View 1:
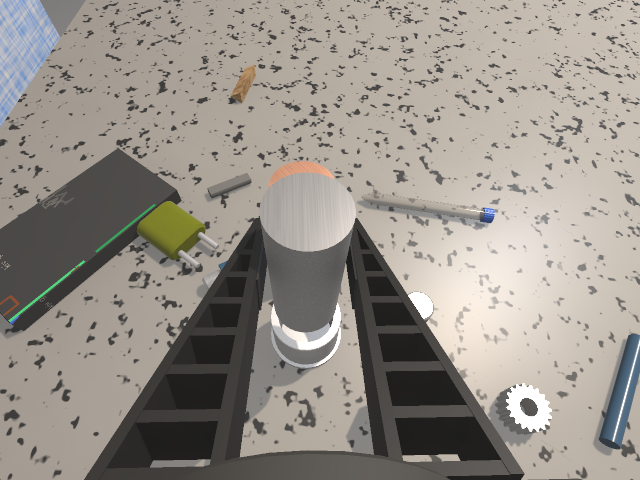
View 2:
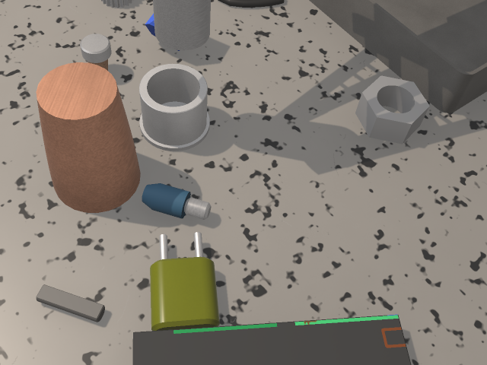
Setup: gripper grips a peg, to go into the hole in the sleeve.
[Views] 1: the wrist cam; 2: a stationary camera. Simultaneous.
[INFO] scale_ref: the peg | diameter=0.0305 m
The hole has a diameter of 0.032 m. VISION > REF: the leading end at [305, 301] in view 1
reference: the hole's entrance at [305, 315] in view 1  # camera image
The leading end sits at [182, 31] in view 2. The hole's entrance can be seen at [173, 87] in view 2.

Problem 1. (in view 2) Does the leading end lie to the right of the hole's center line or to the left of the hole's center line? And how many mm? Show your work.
Leading end at [182, 31], hole at [173, 87]
Gap along the axis ≈ 38.6 mm
Pushed straight in, it lands at [183, 81]
Its miss has a component of 10.1 px to the right
Scale that way ≈ 1.65 px/mm
Offset = 10.1 / 1.65 = 6.1 mm
So: 6.1 mm right
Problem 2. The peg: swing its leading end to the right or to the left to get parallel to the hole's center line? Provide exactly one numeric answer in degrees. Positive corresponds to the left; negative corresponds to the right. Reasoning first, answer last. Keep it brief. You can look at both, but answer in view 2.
Leading end at [182, 31]
10 mm back along its center line: [182, 17]
If it were straight, that would be at [182, 17]
The difference has a component of 0.0 px to the right
At about 1.85 px/mm, that's 0.0 / 1.85 = 0.0 mm
Its rear end leans asin(0.0 / 10) = 0° that way
So: 0
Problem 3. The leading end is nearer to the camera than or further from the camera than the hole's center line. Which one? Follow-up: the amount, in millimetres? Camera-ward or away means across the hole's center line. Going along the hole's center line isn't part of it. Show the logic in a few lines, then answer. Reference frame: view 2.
View 2: leading end at [182, 31], hole at [173, 87]
View 1: leading end at [305, 301], hole at [305, 315]
Let g be the gap along the axis, d the offset away from view 2's camera, and s the offset to the right in view 2
s ≈ 6.1 mm
In view 2 it looks 30.2 mm out along the axis: 0.7 g + 0.72 d - 0.01 s = 30.2
In view 1 it looks 6.3 mm out along the axis: 0.35 g - 0.59 d - 0.72 s = 6.3
Solving: g = 38.4 mm, d = 4.7 mm
So: 4.7 mm further
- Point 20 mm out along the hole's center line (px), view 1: [305, 301]
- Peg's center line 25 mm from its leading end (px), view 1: [306, 280]
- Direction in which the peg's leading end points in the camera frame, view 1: [-0.04, 0.51, 0.86]
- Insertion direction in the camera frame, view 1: [-0.03, 0.52, 0.85]
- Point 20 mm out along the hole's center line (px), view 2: [172, 62]
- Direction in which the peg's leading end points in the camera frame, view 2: [-0.07, 0.59, 0.81]
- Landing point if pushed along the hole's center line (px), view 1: [305, 327]
